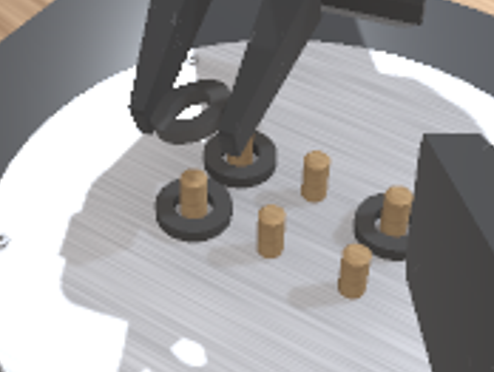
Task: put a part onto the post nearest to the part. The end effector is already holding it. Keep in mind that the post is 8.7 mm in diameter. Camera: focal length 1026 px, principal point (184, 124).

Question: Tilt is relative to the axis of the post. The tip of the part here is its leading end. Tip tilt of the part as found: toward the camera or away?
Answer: As found, the tip is tilted 7° toward the camera.
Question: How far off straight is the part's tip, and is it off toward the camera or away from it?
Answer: 7°, toward the camera
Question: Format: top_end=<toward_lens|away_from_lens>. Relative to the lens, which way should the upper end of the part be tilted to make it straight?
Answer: top_end=toward_lens
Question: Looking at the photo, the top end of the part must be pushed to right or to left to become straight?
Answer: right
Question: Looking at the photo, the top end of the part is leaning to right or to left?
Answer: left
